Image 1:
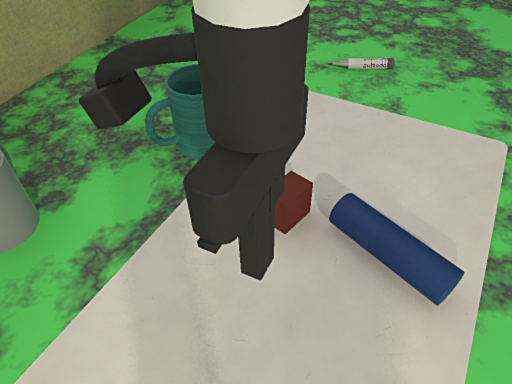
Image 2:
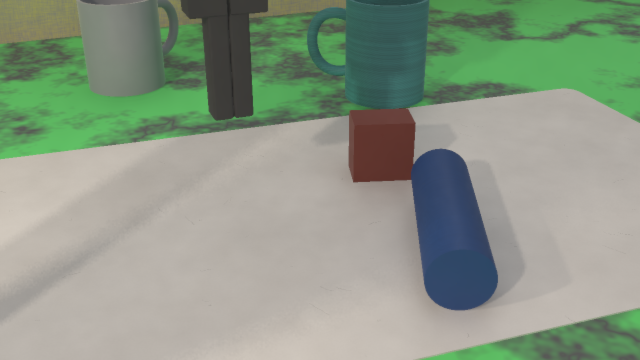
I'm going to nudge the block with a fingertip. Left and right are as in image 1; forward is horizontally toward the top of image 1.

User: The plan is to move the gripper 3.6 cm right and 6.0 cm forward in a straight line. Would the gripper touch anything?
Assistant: No
